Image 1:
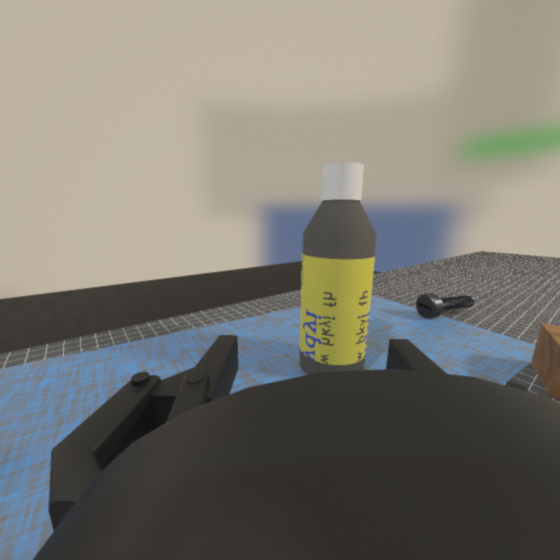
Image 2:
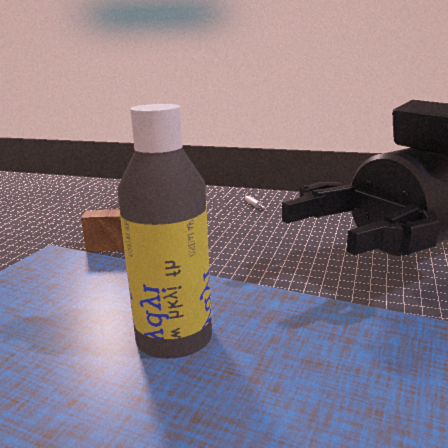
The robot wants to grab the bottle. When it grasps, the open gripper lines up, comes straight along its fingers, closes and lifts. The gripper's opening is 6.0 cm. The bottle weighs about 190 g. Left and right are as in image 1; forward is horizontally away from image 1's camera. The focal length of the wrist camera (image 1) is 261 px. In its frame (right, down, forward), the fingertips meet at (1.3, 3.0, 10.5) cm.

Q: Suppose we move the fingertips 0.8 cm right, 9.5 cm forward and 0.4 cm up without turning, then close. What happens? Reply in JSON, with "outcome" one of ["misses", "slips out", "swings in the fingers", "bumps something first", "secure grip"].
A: {"outcome": "bumps something first"}

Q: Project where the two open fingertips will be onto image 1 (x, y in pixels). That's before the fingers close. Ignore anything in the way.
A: (268, 284) and (348, 286)
